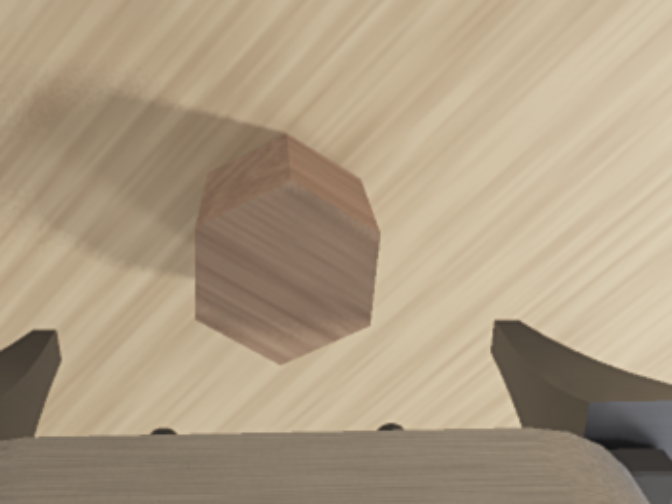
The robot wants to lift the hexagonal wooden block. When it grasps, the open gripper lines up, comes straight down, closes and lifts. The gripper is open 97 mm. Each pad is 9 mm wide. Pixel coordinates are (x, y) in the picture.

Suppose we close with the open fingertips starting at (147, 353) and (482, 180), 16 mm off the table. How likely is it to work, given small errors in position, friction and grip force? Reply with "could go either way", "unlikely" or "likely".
could go either way
